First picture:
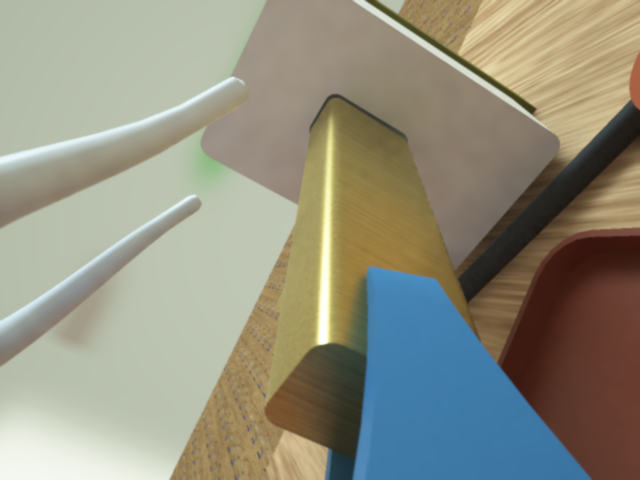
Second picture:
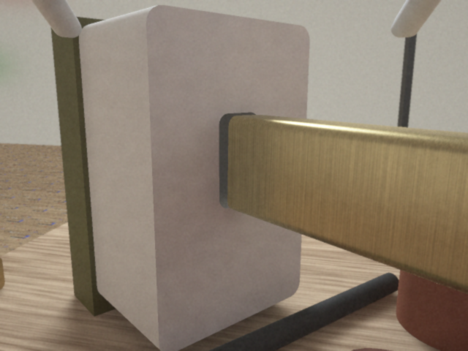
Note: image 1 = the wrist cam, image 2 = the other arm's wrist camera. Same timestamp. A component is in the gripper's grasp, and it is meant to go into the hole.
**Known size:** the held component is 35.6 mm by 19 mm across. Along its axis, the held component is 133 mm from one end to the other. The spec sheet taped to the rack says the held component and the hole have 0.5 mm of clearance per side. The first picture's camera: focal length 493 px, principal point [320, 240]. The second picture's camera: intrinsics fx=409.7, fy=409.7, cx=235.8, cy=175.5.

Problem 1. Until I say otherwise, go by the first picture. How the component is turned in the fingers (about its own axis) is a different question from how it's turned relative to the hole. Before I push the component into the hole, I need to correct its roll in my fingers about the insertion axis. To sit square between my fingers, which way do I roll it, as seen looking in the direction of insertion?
Counterclockwise
